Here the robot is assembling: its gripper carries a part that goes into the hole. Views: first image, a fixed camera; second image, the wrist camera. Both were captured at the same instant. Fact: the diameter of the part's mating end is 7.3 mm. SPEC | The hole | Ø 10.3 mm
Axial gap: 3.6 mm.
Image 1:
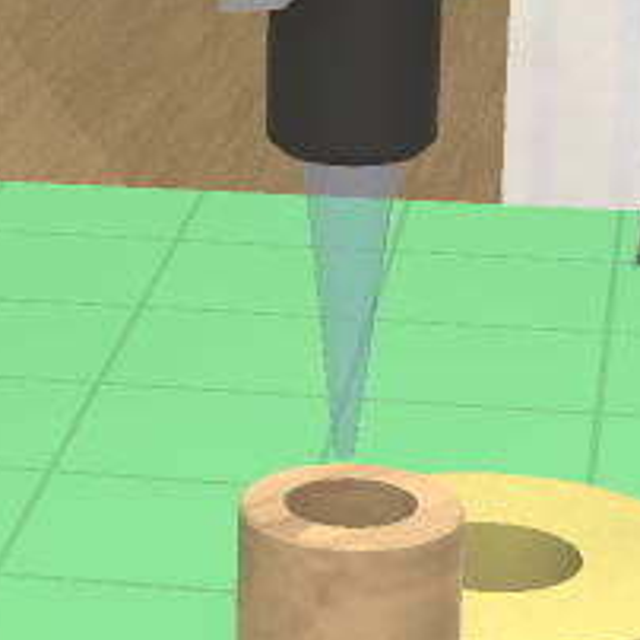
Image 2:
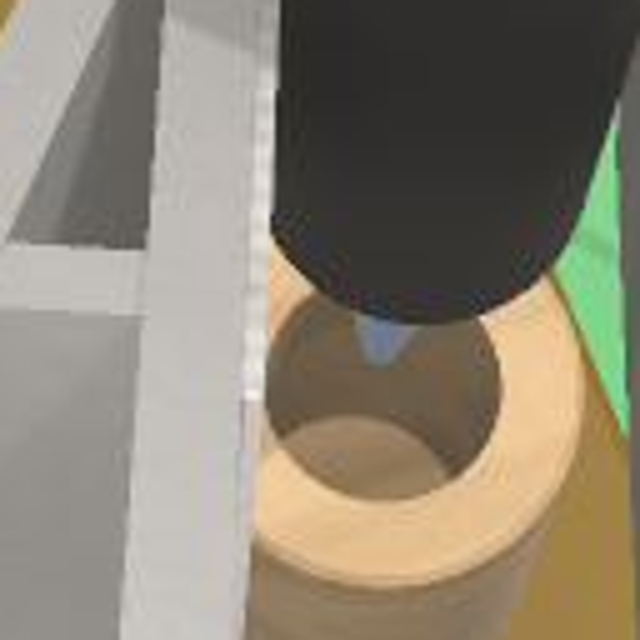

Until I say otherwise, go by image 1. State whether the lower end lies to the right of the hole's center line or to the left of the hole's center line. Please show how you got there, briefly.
Lower end at (343, 456), hole at (350, 502)
Gap along the axis ≈ 3.6 mm
Pushed straight in, it lands at (342, 500)
Its miss has a component of 8.2 px to the left
Scale that way ≈ 13.04 px/mm
Offset = 8.2 / 13.04 = 0.6 mm
Answer: left
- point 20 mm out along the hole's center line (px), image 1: (357, 254)
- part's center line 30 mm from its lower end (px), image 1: (352, 75)
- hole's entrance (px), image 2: (382, 385)
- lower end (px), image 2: (379, 347)
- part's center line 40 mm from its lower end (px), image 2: (448, 37)
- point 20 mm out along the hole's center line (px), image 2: (413, 252)
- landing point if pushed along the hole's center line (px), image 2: (374, 369)
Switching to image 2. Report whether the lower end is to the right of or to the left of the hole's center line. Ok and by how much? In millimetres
left, 0.5 mm
